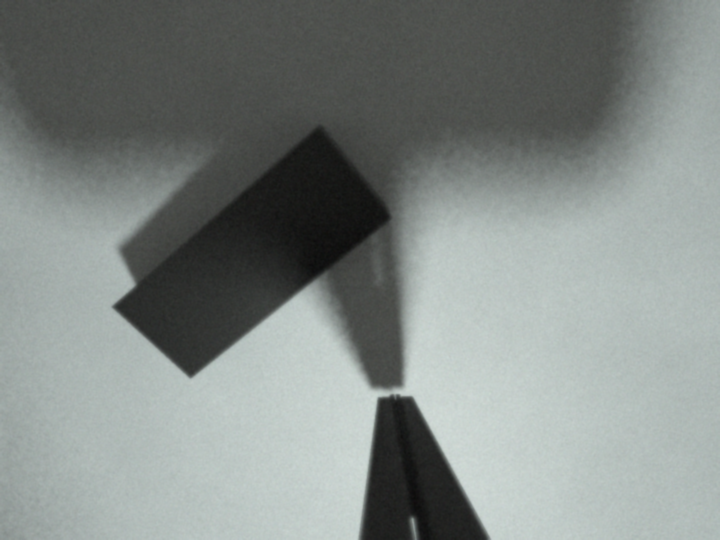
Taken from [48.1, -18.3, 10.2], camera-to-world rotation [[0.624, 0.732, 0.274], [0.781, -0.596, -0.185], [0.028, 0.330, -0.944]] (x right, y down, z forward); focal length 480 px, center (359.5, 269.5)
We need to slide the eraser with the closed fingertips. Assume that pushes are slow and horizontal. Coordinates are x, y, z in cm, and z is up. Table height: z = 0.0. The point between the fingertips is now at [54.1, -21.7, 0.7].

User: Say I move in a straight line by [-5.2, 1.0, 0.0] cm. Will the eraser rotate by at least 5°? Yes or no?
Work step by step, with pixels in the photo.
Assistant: The push goes from [394, 409] to [279, 215].
In the photo, it goes mostly up.
The center of mass is at [254, 254].
The push's line passes right of the center of mass.
Pushing up, right of the center of mass, turns it counterclockwise.
Answer: Yes

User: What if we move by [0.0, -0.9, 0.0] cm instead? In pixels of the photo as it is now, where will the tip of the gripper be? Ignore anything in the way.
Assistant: [365, 429]

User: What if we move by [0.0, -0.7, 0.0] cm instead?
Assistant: [371, 425]
